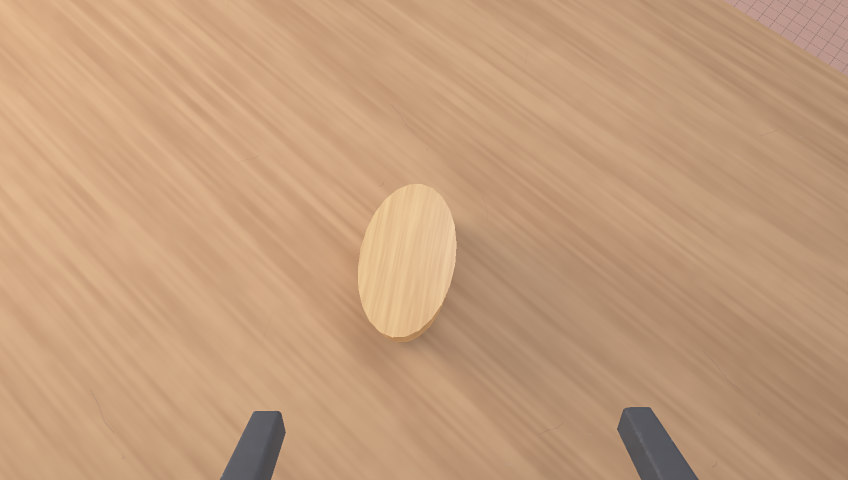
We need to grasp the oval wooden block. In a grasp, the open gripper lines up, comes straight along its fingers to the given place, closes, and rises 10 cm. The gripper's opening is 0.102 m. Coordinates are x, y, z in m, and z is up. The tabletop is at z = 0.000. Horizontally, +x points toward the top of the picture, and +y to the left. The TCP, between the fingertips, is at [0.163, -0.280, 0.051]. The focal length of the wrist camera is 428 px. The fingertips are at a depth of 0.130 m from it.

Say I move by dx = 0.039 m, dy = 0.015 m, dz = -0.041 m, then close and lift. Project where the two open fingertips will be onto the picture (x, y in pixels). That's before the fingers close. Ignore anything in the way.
[286, 310] and [528, 309]

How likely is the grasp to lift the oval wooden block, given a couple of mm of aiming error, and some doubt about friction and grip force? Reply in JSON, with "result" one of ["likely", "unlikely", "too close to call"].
{"result": "likely"}

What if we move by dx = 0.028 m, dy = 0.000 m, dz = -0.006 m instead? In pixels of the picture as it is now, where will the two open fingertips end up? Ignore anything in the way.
[297, 330] and [600, 328]

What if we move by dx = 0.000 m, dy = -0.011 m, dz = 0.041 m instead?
[276, 446] and [756, 441]

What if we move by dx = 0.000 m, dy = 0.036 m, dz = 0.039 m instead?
[59, 446] and [537, 440]
